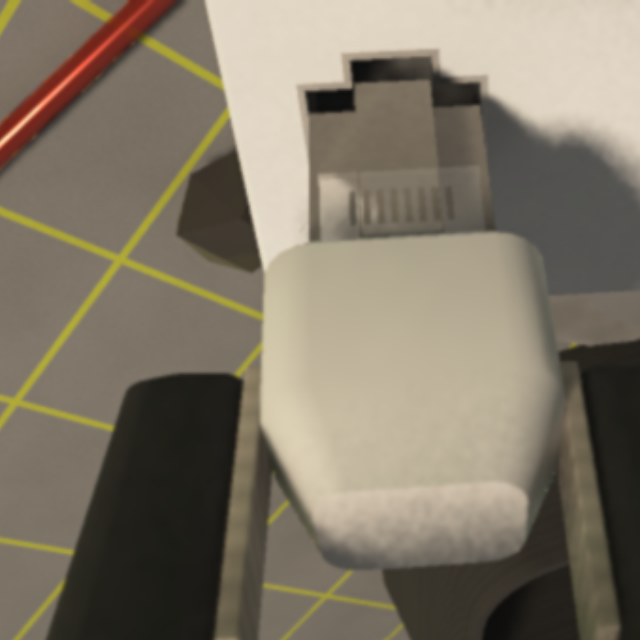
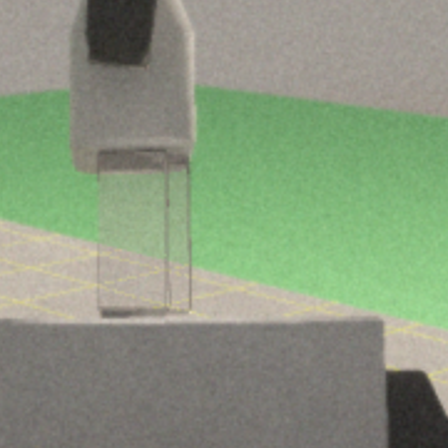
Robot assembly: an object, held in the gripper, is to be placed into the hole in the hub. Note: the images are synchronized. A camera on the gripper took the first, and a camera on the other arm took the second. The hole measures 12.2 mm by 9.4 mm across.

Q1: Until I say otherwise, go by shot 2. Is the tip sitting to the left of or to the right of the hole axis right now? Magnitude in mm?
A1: 0 mm
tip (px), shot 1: (397, 147)
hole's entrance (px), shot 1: (396, 129)
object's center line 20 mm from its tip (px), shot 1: (411, 361)
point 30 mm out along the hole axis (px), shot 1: (418, 466)
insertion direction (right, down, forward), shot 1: [-0.09, -0.83, 0.56]
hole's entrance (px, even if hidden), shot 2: (132, 336)
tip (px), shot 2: (133, 313)
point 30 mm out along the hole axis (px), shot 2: (128, 31)
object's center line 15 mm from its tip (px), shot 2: (131, 160)
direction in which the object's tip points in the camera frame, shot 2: [0.01, 0.99, -0.10]
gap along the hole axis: 2 mm
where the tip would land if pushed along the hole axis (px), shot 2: (133, 336)
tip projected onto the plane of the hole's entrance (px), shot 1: (395, 127)
